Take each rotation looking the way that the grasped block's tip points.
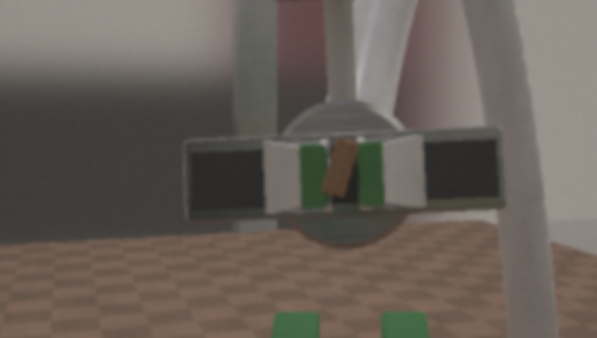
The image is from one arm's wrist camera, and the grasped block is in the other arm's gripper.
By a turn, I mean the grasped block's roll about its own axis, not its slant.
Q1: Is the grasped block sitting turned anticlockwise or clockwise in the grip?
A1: anticlockwise
